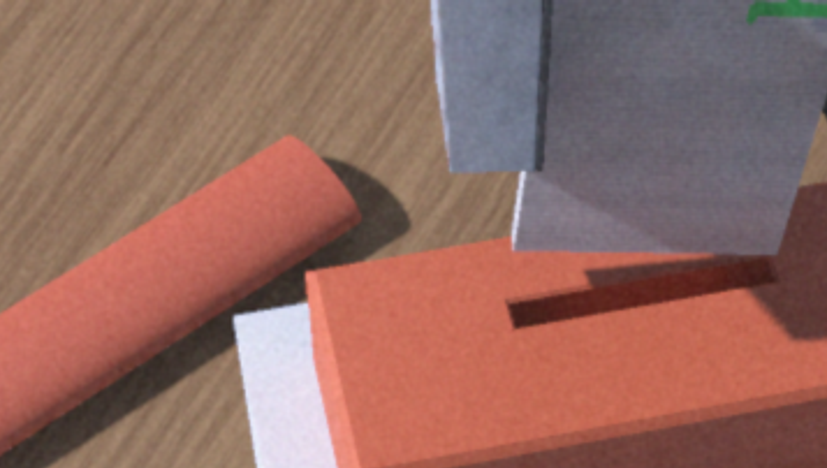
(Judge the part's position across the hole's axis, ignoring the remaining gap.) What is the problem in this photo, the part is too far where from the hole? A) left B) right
A
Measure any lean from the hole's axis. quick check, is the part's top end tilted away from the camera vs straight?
yes
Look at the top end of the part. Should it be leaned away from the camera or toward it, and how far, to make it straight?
Toward the camera, 10 degrees
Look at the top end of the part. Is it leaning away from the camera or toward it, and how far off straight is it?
Away from the camera, 10 degrees
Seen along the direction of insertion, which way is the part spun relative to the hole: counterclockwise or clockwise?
It's spun clockwise.
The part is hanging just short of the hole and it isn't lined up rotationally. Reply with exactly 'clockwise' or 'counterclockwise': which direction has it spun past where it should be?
clockwise
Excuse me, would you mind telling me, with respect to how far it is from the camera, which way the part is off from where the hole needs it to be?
Too far from the camera
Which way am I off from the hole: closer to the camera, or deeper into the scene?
Deeper into the scene.
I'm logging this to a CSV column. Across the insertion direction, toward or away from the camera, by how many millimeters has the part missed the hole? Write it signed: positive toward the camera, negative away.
-1.5
